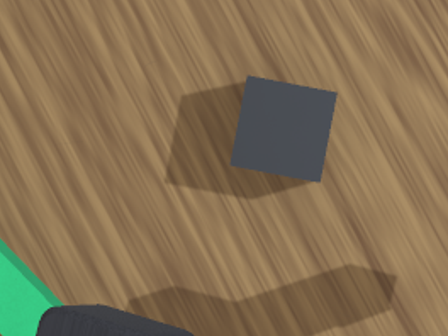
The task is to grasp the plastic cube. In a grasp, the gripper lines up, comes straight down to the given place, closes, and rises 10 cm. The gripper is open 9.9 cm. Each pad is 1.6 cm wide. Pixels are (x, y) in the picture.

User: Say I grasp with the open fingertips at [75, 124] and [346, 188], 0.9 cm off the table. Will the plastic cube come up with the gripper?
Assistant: No.
